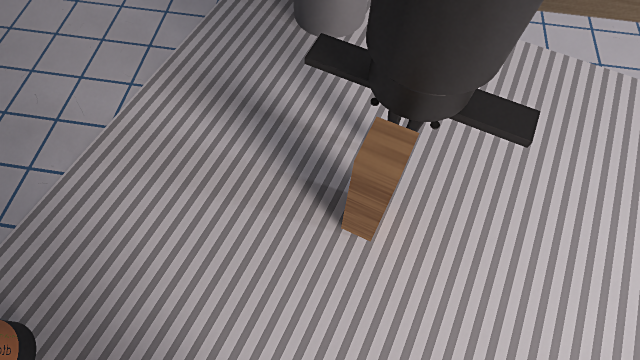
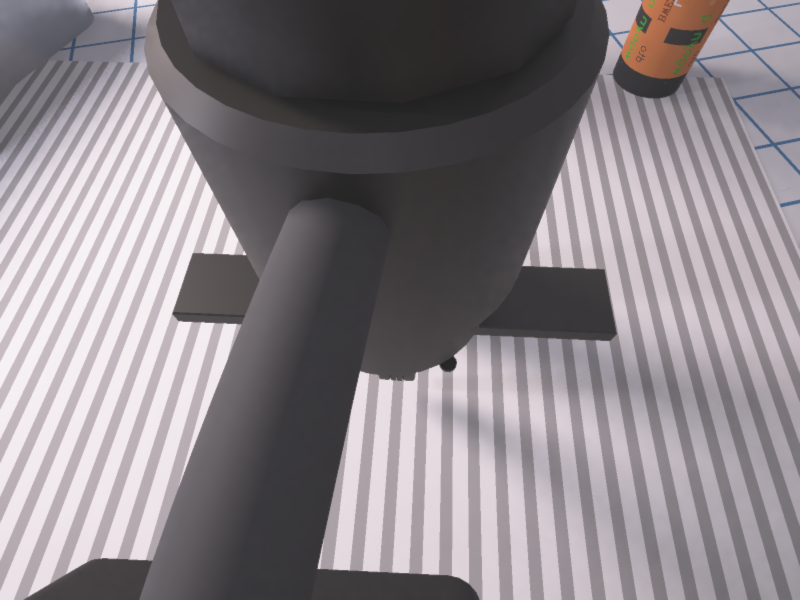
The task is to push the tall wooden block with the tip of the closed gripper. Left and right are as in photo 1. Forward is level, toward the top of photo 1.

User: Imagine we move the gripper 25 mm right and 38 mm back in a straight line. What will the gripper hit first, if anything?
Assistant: The tall wooden block
